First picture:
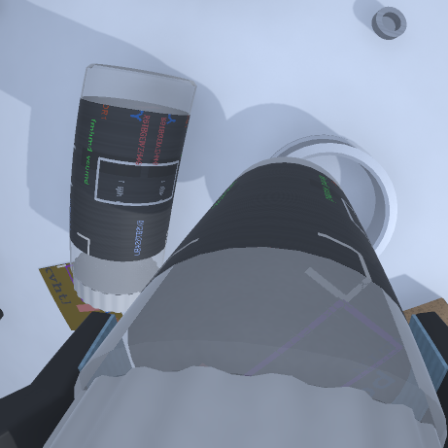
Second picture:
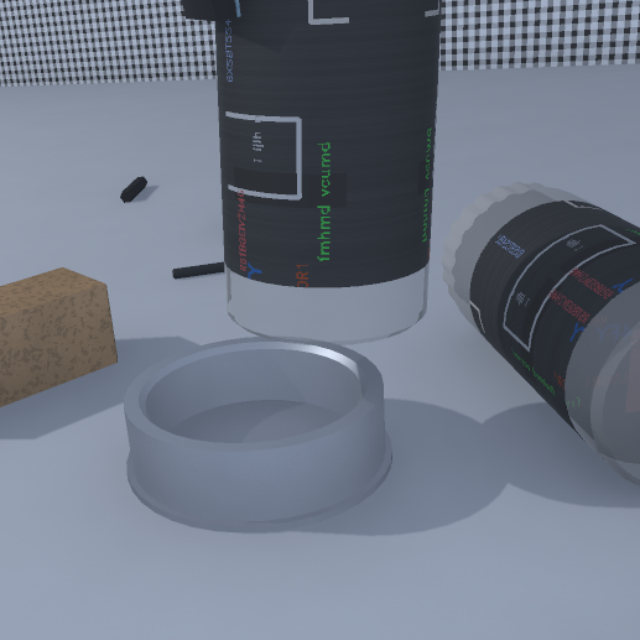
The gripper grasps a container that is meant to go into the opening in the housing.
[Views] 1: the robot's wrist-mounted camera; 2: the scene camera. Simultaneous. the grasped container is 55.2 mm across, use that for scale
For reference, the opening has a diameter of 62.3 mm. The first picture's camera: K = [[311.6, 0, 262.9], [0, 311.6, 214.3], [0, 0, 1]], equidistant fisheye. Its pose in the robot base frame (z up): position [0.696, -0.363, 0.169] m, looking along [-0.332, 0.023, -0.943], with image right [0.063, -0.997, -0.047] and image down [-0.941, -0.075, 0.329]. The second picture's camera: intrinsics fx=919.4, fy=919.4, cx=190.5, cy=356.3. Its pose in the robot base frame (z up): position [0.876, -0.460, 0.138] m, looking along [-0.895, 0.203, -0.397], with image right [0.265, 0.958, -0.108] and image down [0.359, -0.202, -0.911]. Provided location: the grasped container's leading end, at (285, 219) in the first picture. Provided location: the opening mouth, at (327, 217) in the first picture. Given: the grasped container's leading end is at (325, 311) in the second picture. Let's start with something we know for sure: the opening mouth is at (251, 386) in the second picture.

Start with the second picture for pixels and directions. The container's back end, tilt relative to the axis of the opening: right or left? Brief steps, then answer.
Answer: Leading end at (325, 311)
50 mm back along its center line: (325, 130)
If it were straight, that would be at (315, 131)
The difference has a component of 10.6 px right
At about 3.9 px/mm, that's 10.6 / 3.9 = 2.7 mm
Its back end leans asin(2.7 / 50) = 3° that way, so its leading end points left
Final answer: Right
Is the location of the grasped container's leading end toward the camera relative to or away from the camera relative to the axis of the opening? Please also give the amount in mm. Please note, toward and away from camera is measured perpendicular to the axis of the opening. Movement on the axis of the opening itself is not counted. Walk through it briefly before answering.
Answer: The second picture: leading end at (325, 311), opening at (251, 386)
The first picture: leading end at (285, 219), opening at (327, 217)
Let g be the gap along the axis, d the offset away from the second picture's camera, and s the offset to the right in the second picture
s ≈ 22.3 mm
In the second picture it looks 19.1 mm out along the axis: 0.9 g + 0.43 d - 0.02 s = 19.1
In the first picture it looks -16.9 mm across the axis (right is positive): -0.75 d - 0.66 s = -16.9
Solving: g = 20.3 mm, d = 2.9 mm
Final answer: 2.9 mm away
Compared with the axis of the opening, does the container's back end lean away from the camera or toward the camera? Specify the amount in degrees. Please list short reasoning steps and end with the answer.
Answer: Leading end at (325, 311)
50 mm back along its center line: (325, 130)
If it were straight, that would be at (315, 131)
The difference has a component of 0.9 px away from the camera
At about 0.74 px/mm, that's 0.9 / 0.74 = 1.2 mm
Its back end leans asin(1.2 / 50) = 1° that way, so its leading end points toward the camera
Final answer: 1 deg away
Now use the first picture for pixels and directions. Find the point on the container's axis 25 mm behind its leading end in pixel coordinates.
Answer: (282, 244)
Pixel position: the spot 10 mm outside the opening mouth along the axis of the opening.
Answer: (330, 224)
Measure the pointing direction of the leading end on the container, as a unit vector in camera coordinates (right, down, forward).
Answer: [0.11, -0.33, 0.94]
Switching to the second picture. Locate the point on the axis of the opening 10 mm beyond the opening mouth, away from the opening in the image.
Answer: (248, 355)
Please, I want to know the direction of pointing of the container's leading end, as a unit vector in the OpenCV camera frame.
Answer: [0.05, 0.92, 0.38]
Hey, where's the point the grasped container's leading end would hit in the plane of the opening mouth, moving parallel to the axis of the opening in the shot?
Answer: (328, 376)
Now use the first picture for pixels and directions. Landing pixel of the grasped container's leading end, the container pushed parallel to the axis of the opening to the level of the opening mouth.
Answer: (284, 205)
